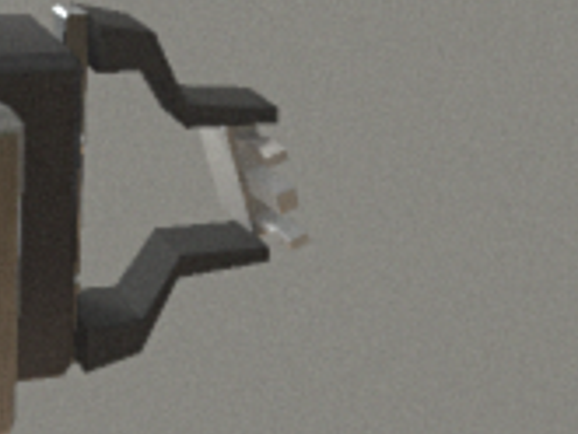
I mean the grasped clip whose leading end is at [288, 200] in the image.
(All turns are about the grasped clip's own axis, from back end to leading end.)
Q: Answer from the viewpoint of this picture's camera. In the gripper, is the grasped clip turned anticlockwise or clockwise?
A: anticlockwise
